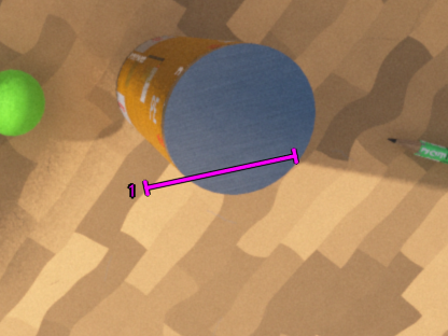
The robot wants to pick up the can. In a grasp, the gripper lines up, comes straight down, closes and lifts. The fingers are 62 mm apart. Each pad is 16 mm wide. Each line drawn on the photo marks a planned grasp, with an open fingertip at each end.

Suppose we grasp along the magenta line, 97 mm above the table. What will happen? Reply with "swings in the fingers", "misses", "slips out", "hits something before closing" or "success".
slips out
